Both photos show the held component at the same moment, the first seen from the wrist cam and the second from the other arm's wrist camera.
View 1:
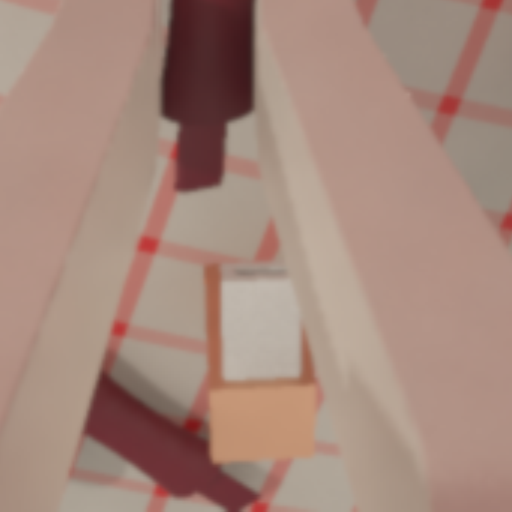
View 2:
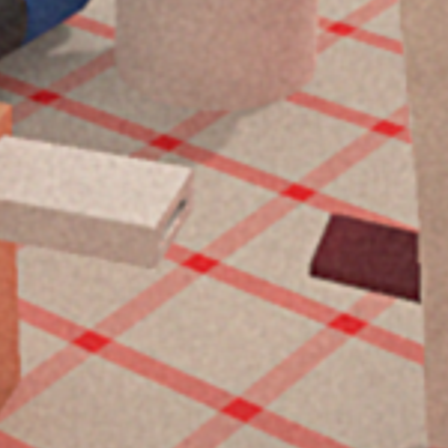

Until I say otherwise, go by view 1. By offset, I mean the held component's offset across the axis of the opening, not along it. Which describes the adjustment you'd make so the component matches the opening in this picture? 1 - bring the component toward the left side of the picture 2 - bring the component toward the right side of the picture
2

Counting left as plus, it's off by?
7.4 mm

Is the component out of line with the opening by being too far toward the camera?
No

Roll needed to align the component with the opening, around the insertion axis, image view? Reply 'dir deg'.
cw 23.6

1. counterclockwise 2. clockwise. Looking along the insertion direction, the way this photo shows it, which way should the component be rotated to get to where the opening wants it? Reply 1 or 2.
2

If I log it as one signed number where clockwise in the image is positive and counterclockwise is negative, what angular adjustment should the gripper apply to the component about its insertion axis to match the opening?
23.6°

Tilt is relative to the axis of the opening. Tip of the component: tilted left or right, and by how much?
Left by 4.6°

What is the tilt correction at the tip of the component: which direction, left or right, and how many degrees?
Right, 4.6°

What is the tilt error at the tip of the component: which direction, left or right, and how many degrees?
Left, 4.6°
